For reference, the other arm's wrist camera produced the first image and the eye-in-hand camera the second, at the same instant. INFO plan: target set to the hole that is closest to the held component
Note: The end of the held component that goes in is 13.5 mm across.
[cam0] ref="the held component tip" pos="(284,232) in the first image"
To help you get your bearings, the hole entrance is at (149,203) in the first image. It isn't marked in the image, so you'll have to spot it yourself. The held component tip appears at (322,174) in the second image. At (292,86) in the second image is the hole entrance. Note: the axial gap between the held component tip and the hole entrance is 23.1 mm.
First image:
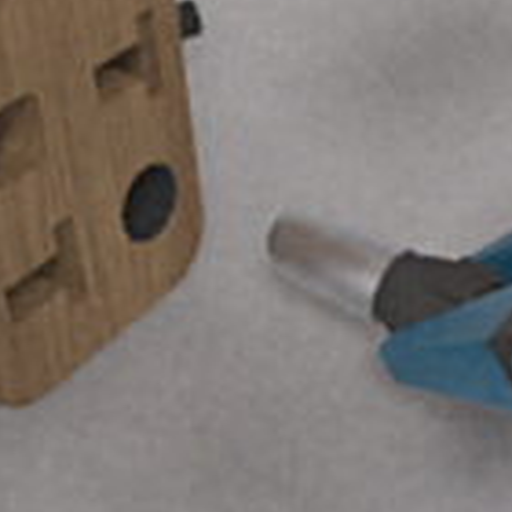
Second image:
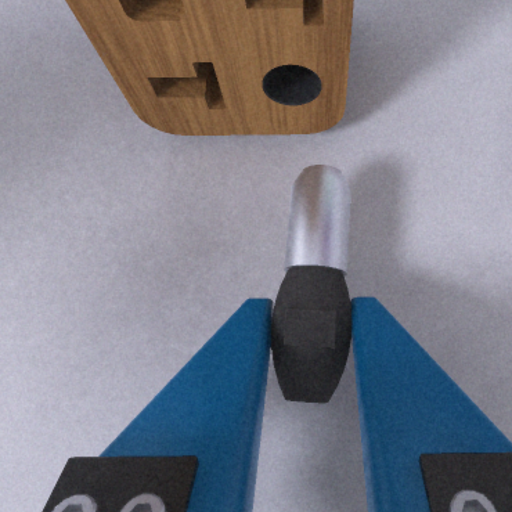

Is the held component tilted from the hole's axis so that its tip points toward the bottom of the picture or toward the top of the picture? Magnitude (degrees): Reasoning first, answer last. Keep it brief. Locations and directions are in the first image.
Tip at (284,232)
30 mm back along its center line: (431,305)
If it were straight, that would be at (439,285)
The difference has a component of 21.5 px toward the bottom of the picture
At about 6.32 px/mm, that's 21.5 / 6.32 = 3.4 mm
Its rear end leans asin(3.4 / 30) = 7° that way, so its tip points toward the top of the picture
=> up, 7 degrees

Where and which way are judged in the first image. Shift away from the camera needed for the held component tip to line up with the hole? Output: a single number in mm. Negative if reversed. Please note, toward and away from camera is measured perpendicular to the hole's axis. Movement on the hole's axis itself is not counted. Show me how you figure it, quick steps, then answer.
The first image: tip at (284,232), hole at (149,203)
The second image: tip at (322,174), hole at (292,86)
Let g be the gap along the axis, d the offset away from the first image's camera, and s the offset downward in the first image
s ≈ -2.9 mm
In the first image it looks 22.7 mm out along the axis: 0.8 g + 0.59 d = 22.7
In the second image it looks 7.2 mm across the axis (right is positive): 0.79 d - 0.61 s = 7.2
Solving: g = 23.3 mm, d = 6.9 mm
=> -6.9
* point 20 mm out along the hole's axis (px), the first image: (243,236)
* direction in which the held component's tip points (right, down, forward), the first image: [-0.80, -0.41, 0.44]
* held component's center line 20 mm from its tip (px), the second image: (316,258)
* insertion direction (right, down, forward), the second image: [-0.01, -0.93, 0.38]
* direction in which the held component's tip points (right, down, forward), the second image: [0.07, -0.95, 0.30]
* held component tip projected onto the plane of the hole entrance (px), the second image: (321,92)
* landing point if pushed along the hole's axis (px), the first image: (177,195)
